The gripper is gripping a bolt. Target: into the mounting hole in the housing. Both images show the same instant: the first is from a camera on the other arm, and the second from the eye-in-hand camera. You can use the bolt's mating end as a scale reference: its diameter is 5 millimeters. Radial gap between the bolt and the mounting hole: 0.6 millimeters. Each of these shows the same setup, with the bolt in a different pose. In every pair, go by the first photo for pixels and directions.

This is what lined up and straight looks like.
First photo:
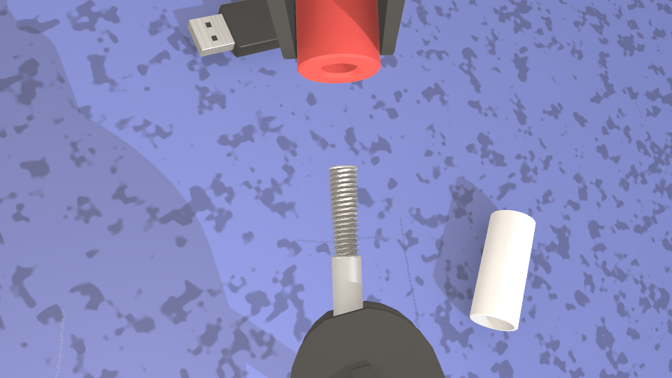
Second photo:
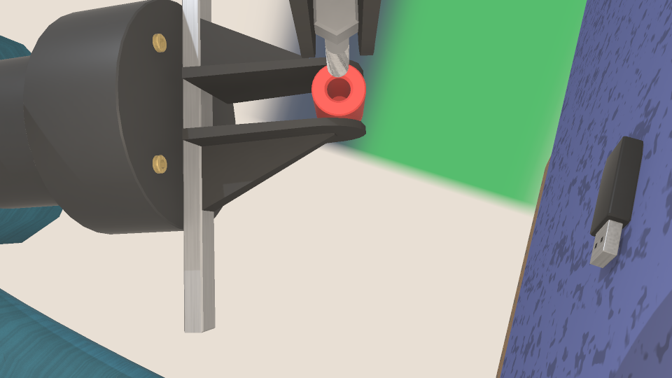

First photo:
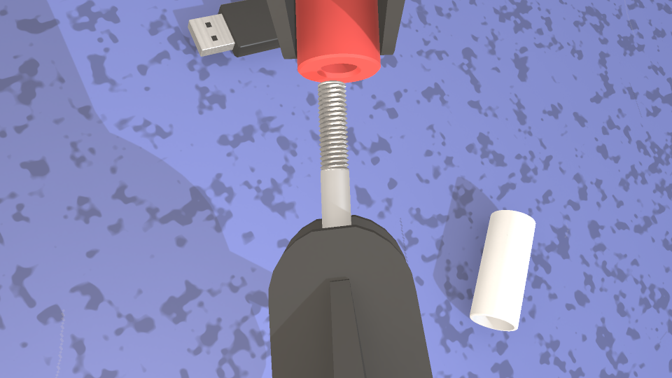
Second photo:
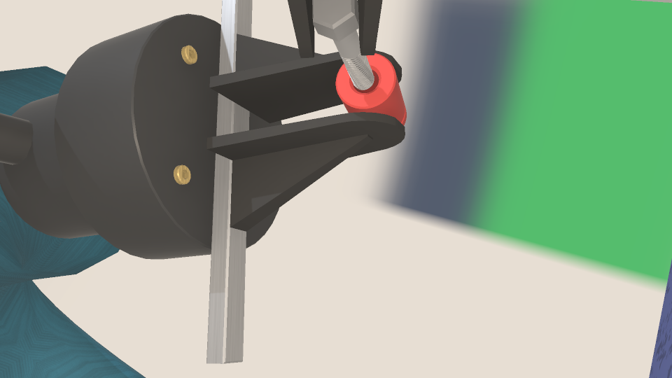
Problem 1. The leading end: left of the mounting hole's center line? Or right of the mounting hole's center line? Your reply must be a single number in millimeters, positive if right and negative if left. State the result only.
-1

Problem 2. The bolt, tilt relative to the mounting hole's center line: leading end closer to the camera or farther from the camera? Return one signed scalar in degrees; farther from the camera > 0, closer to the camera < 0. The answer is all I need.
0

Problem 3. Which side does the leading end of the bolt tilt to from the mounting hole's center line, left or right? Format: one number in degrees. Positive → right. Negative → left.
0

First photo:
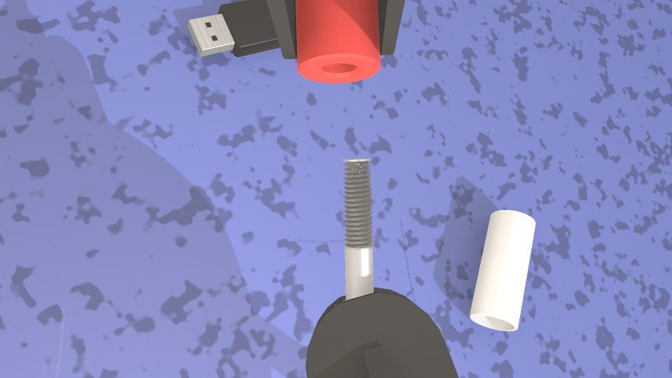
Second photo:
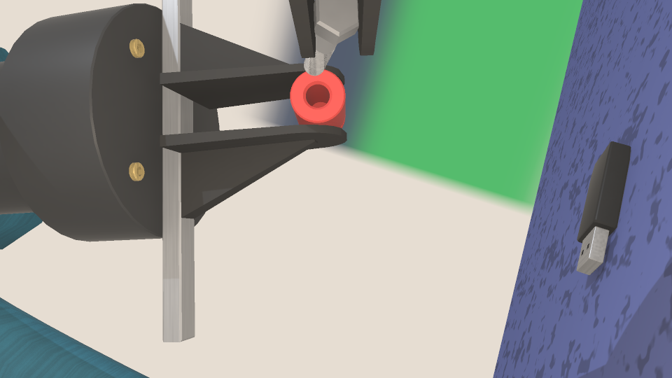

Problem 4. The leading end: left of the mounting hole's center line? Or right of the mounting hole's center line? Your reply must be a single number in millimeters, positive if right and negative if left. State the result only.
2

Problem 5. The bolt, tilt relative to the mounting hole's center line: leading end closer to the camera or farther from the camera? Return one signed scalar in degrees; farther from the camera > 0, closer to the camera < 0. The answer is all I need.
-11

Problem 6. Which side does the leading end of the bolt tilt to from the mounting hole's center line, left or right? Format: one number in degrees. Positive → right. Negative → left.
1

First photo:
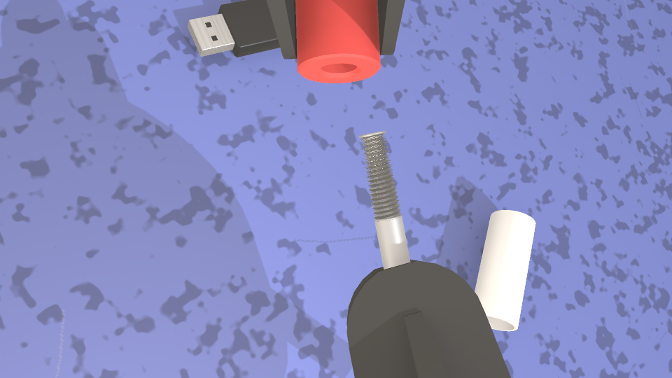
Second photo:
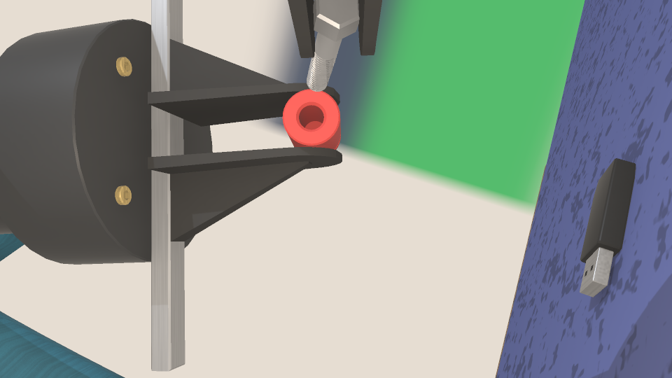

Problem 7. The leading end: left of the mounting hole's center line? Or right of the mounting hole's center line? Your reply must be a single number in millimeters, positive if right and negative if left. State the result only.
5

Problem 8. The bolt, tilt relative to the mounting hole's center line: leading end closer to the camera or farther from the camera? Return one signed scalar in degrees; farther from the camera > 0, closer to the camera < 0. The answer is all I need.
-11

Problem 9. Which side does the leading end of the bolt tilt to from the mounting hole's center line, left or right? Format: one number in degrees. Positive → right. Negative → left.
-8

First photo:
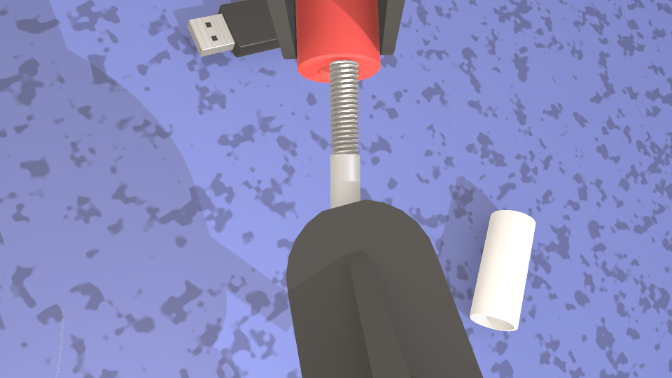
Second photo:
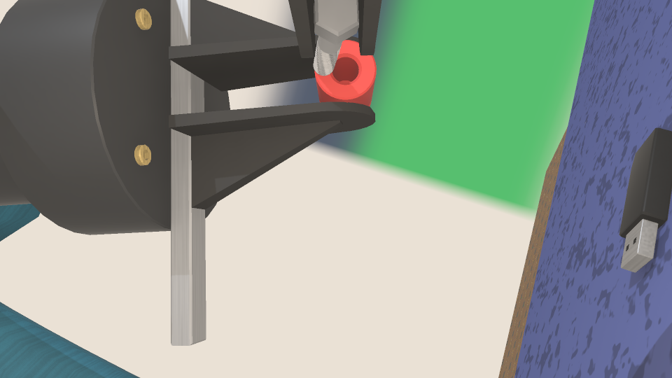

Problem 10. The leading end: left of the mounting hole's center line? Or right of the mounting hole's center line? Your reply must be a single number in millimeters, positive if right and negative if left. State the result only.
1

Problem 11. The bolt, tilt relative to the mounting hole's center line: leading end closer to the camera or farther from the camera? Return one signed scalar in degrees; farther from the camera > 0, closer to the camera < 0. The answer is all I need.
-7

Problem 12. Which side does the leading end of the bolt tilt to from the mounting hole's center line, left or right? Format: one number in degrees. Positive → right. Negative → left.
2
